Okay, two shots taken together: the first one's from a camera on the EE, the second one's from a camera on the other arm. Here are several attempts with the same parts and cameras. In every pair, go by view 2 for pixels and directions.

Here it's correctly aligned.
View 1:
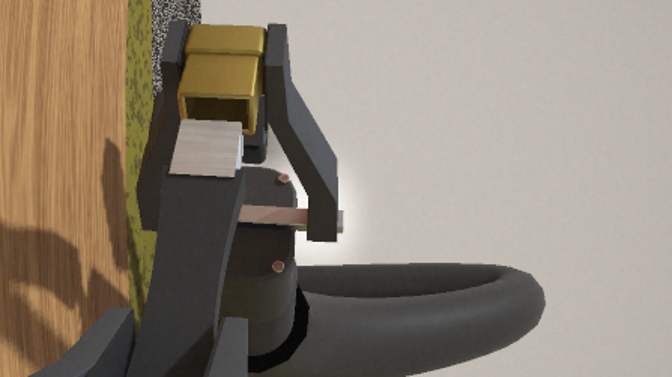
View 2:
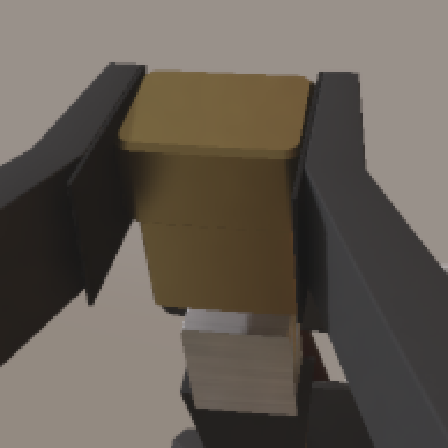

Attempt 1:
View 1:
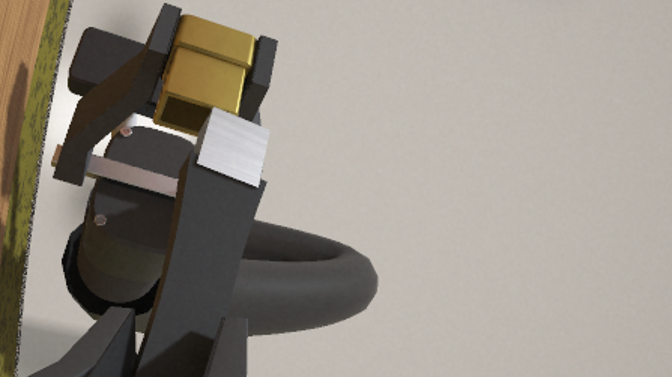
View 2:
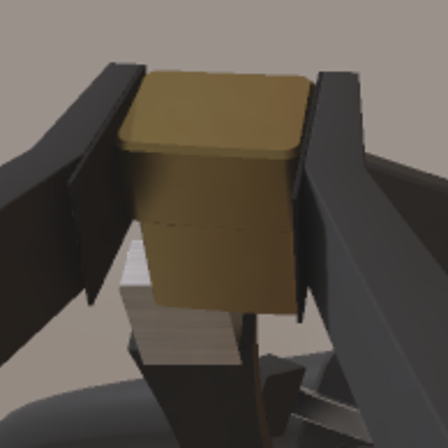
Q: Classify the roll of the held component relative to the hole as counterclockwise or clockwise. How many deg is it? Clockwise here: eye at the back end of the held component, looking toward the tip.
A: 3° clockwise
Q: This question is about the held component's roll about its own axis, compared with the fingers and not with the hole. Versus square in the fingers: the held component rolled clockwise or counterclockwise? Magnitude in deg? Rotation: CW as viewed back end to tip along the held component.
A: 25° clockwise
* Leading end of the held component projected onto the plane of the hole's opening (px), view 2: [171, 246]
